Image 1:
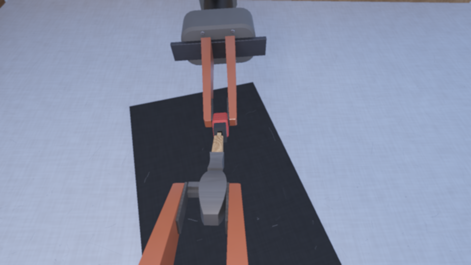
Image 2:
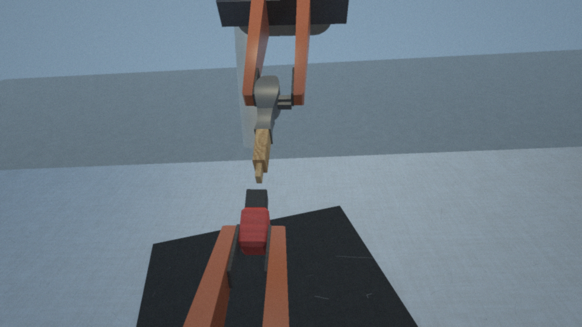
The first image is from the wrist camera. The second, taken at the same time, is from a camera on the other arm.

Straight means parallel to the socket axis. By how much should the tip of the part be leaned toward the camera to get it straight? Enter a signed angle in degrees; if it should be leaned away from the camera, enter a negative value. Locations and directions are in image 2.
-4°

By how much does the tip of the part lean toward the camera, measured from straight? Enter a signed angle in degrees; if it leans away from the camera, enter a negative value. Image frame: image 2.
4°

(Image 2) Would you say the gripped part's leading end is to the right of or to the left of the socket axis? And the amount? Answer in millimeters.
0.2 mm left

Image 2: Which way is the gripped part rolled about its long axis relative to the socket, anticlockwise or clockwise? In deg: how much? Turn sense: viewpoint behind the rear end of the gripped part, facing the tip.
Unclear from this view: somewhere between 13° clockwise and 20° anticlockwise. A closer look or another angle would help.

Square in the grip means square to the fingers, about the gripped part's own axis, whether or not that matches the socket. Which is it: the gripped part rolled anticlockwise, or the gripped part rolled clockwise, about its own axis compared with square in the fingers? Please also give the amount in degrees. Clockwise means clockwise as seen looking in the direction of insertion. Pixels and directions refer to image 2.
Unclear from this view: probably between 12° clockwise and 20° anticlockwise. I'd look again from closer, or from another side.

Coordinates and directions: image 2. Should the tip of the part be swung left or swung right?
It should be swung right.

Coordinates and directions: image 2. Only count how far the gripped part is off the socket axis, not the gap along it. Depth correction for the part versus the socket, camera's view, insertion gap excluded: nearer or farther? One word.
farther

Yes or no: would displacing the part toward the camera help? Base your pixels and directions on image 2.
No
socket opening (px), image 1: (220, 135)
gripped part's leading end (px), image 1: (219, 136)
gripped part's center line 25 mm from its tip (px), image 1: (217, 154)
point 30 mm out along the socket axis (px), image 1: (219, 154)
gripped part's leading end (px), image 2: (258, 180)
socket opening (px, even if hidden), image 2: (257, 195)
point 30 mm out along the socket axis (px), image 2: (261, 148)
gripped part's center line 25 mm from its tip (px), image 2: (262, 143)
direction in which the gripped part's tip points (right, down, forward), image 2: [-0.04, 0.81, -0.59]
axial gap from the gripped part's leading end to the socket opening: 7.4 mm
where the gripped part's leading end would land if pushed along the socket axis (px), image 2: (257, 192)
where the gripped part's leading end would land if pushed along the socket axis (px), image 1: (219, 131)

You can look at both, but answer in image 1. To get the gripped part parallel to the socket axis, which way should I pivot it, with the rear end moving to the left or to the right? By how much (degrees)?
1° right
